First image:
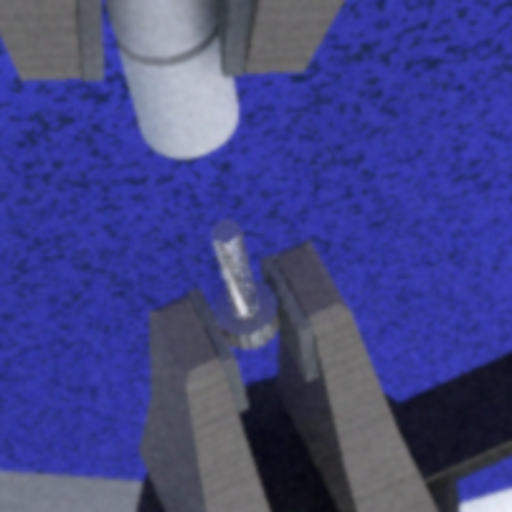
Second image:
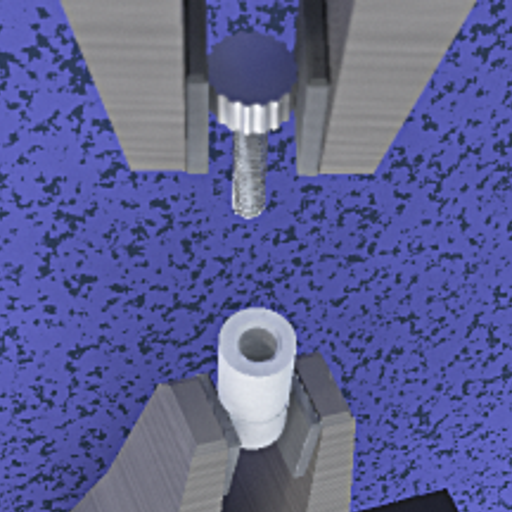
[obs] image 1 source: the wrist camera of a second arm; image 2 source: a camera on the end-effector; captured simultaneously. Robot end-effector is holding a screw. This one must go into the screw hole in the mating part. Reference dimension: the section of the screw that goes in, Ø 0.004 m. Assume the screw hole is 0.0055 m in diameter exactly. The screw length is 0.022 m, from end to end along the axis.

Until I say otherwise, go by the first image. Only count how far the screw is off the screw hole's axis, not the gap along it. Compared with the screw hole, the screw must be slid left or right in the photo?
Left
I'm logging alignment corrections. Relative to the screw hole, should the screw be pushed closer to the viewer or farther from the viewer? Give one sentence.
It should be pushed closer to the viewer.
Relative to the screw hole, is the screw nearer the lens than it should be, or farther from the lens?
Farther
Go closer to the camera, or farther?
Closer.
